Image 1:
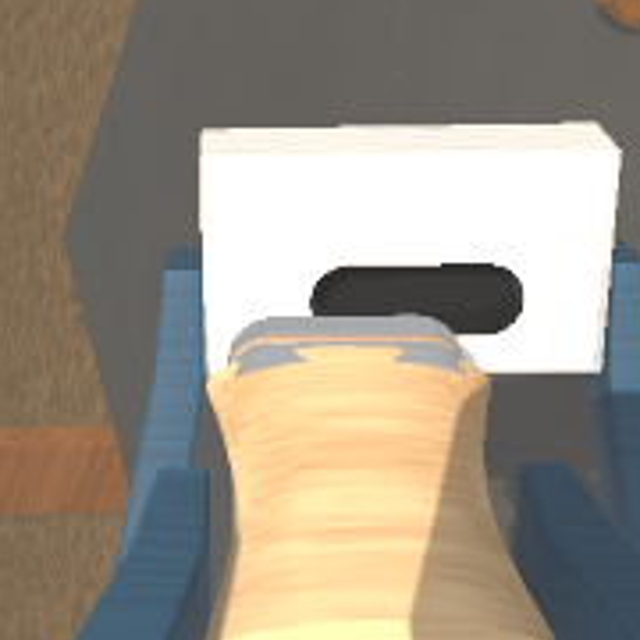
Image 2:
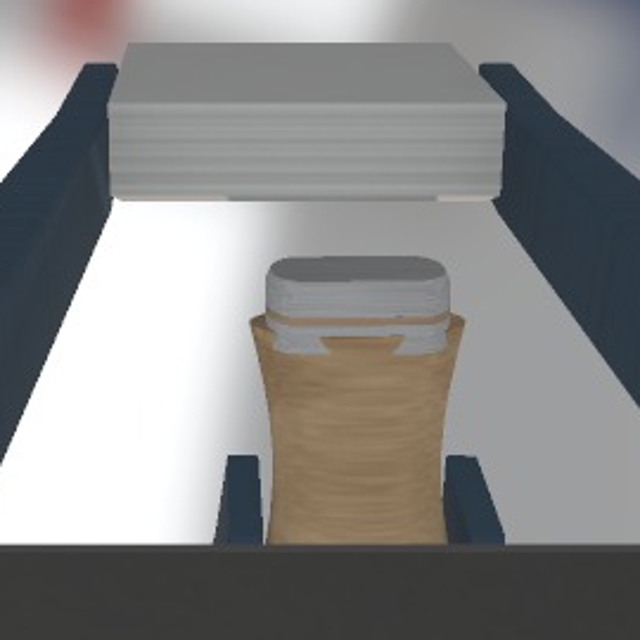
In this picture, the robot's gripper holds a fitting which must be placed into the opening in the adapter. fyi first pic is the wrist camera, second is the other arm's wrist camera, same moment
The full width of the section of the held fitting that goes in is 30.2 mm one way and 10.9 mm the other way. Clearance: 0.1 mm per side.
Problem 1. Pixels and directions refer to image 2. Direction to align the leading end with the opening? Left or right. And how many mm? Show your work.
Leading end at (357, 268), opening at (288, 173)
Gap along the axis ≈ 16.5 mm
Pushed straight in, it lands at (360, 173)
Its miss has a component of 71.9 px right
Scale that way ≈ 6.28 px/mm
Offset = 71.9 / 6.28 = 11.4 mm
Final answer: Left, 11.4 mm
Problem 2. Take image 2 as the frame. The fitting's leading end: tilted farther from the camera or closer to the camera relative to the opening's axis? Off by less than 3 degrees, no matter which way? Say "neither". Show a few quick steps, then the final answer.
Leading end at (357, 268)
30 mm back along its center line: (356, 442)
If it were straight, that would be at (352, 431)
The difference has a component of 11.5 px closer to the camera
At about 3.92 px/mm, that's 11.5 / 3.92 = 2.9 mm
Its back end leans asin(2.9 / 30) = 6° that way, so its leading end points farther from the camera
Final answer: Farther
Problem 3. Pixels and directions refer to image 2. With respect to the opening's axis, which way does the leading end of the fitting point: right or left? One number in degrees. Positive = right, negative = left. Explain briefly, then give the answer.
Leading end at (357, 268)
30 mm back along its center line: (356, 442)
If it were straight, that would be at (352, 431)
The difference has a component of 4.1 px right
At about 6.03 px/mm, that's 4.1 / 6.03 = 0.7 mm
Its back end leans asin(0.7 / 30) = 1° that way, so its leading end points left
Final answer: -1
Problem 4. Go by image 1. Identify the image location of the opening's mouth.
(417, 301)
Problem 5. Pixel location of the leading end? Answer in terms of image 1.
(343, 350)
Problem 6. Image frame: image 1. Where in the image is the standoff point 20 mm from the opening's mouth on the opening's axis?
(435, 361)
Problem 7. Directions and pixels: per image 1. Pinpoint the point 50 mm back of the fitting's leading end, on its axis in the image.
(373, 603)
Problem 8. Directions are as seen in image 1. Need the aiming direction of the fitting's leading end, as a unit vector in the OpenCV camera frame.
[0.02, -0.47, 0.88]
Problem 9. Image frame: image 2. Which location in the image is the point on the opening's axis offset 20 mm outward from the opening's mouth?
(286, 288)
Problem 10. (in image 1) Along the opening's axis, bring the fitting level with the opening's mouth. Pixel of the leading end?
(335, 301)
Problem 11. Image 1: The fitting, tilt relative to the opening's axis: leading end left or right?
Right
